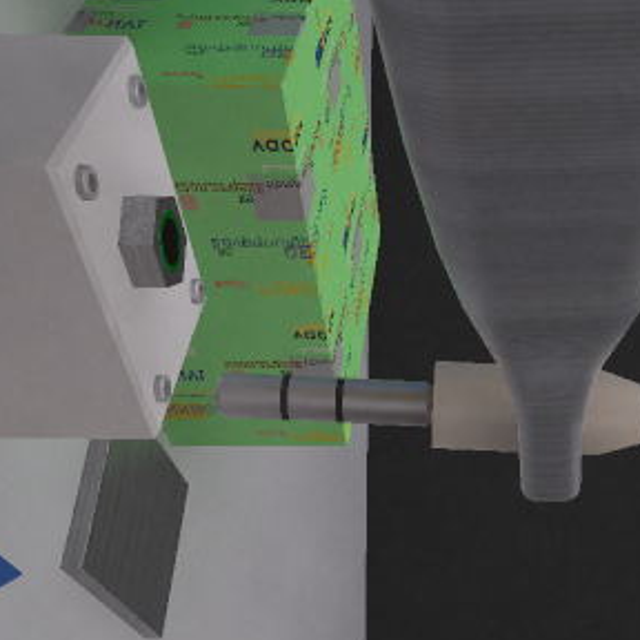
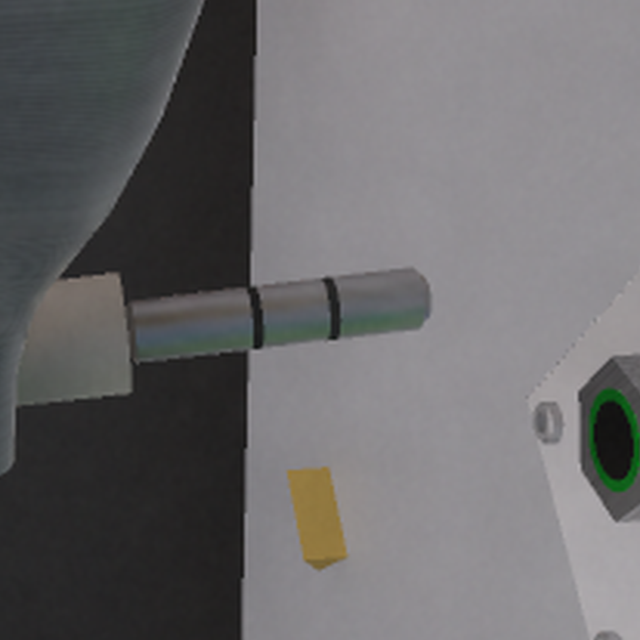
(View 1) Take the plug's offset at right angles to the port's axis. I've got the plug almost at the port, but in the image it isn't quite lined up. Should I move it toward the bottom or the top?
top
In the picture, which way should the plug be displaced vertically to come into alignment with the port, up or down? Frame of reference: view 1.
Up
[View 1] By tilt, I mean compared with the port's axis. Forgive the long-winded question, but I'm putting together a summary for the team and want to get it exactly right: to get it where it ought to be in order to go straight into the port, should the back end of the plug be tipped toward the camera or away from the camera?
Toward
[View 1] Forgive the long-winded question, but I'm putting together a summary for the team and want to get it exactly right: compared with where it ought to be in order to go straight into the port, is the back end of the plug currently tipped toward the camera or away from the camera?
Away
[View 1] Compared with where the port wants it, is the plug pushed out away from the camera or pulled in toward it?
Pulled in
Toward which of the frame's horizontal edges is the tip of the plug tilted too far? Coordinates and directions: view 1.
Toward the top edge
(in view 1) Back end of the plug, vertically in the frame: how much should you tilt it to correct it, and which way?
3°, up
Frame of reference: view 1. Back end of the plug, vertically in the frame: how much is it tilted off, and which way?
3°, down
